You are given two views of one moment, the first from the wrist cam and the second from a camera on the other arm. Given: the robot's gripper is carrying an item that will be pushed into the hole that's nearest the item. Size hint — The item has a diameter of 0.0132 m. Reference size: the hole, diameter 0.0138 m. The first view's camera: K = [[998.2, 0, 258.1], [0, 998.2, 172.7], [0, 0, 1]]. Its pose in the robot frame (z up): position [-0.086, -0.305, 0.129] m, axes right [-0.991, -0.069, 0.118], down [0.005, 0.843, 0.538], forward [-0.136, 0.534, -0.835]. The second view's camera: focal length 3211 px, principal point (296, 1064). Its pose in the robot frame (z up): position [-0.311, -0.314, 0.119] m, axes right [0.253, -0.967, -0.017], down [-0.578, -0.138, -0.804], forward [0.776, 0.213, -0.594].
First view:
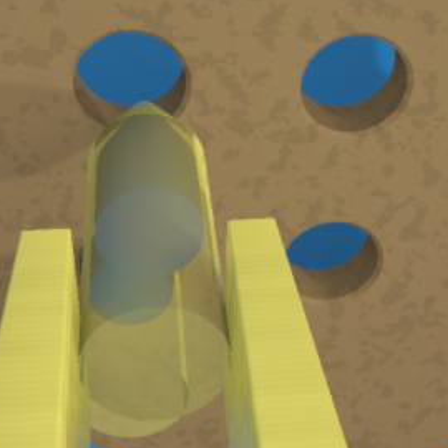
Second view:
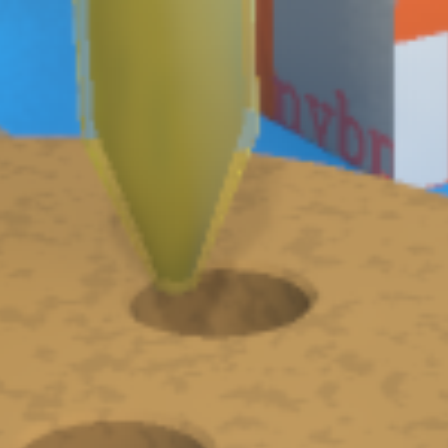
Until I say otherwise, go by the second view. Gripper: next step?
Move the item 0.0033 m right and 0.0008 m to the far side. Then push it straight in.
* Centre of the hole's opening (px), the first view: (130, 86)
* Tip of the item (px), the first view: (144, 113)
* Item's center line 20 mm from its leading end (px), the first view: (148, 205)
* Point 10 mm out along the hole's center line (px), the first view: (131, 126)
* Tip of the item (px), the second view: (175, 284)
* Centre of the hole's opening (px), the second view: (219, 297)
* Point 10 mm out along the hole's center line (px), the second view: (215, 170)
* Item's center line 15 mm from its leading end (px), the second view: (167, 90)
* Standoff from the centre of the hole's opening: 0.0015 m
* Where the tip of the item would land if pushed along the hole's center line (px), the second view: (176, 302)
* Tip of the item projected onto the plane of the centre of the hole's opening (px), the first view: (144, 107)
